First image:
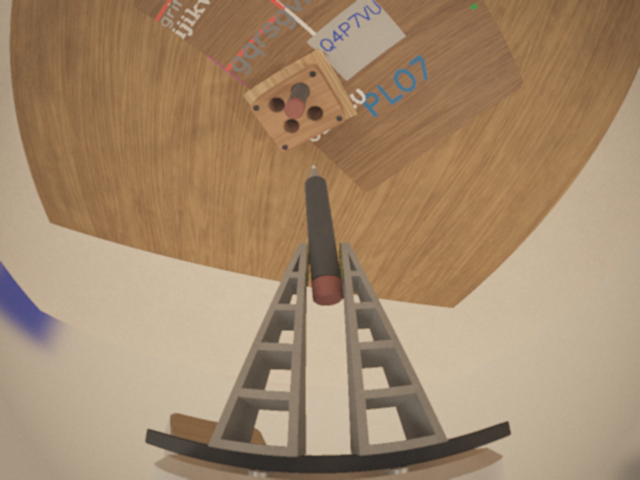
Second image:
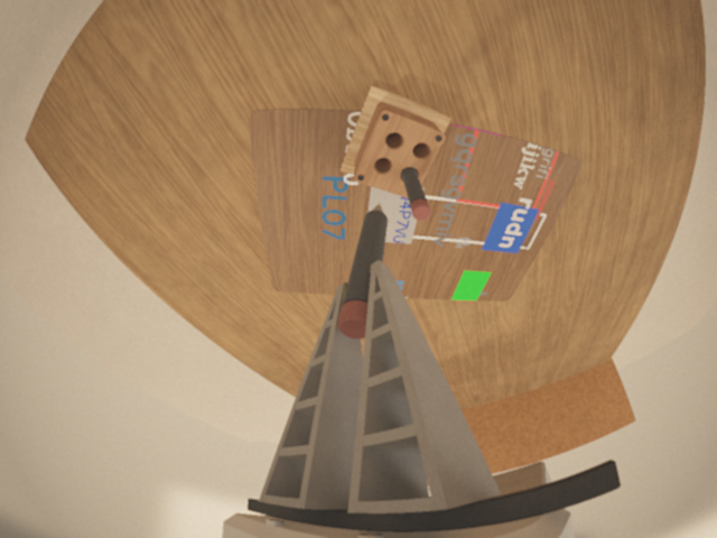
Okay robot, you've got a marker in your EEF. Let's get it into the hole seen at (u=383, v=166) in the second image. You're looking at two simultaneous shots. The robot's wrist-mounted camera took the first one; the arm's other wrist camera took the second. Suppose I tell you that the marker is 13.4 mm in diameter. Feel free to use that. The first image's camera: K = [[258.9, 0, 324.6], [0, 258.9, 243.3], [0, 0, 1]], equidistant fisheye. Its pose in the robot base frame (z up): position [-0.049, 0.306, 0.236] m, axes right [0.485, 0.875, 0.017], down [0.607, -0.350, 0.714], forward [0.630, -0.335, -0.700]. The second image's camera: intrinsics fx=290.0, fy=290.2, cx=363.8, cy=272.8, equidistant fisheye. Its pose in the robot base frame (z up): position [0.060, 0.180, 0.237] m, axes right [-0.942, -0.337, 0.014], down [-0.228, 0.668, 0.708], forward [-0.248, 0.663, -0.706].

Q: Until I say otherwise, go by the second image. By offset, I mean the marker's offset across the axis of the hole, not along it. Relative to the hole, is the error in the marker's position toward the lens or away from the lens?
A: Toward the lens
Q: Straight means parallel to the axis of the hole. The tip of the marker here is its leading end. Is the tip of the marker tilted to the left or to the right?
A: The tip is tilted to the right.
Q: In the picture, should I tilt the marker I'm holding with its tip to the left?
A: Yes
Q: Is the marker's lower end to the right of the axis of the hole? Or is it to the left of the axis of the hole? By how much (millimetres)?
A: 6.8 mm left
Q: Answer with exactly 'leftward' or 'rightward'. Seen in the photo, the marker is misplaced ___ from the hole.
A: leftward
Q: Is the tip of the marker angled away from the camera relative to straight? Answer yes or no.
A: yes
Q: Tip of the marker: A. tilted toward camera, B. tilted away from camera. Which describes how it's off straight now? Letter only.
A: B
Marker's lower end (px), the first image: (313, 166)
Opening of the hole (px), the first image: (314, 113)
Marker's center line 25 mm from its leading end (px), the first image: (316, 191)
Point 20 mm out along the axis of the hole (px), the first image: (314, 120)
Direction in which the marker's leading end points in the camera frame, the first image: [-0.10, -0.80, 0.60]
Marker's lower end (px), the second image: (379, 204)
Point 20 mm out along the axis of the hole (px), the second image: (385, 176)
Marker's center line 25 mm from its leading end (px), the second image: (374, 226)
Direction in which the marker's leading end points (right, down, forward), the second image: [0.13, -0.67, 0.73]
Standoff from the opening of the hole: 77.6 mm
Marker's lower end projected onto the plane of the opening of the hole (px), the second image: (373, 156)
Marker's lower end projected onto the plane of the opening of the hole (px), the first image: (315, 126)
